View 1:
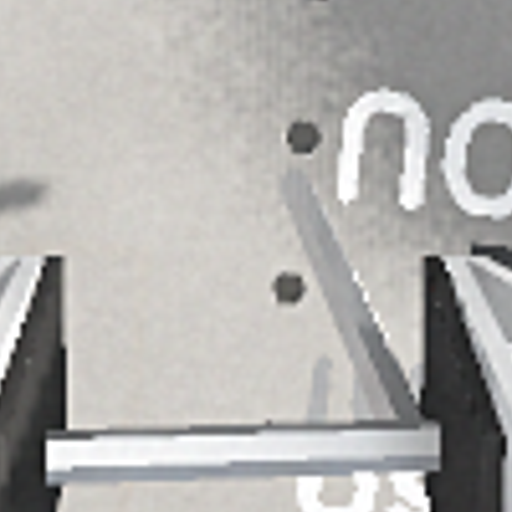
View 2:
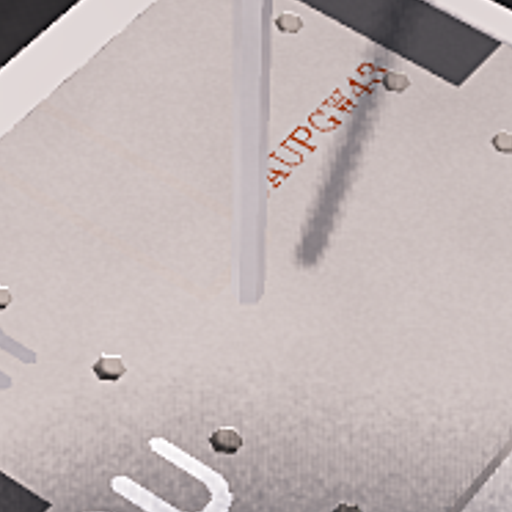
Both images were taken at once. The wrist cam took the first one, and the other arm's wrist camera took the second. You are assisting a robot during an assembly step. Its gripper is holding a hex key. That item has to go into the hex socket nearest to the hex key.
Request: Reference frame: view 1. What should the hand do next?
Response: Tilt the hex key's back end 5 degrees left, pivoting on its leading end. Turn it 5 degrees clockwise, as seen from its back end. Move the hex key 1.4 mm right. Then guide it straight in.
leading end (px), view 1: (295, 186)
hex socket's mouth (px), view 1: (302, 137)
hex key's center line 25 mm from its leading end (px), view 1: (327, 257)
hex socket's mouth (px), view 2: (226, 440)
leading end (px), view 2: (248, 293)
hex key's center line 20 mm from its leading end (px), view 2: (249, 164)
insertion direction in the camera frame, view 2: [-0.04, 0.48, 0.88]
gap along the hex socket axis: 24.2 mm
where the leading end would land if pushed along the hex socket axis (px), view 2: (233, 433)
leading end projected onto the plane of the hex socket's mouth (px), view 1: (290, 135)

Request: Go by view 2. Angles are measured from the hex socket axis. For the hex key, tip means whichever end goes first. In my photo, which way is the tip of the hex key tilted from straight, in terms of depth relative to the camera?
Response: Away from the camera

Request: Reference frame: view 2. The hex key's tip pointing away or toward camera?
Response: away
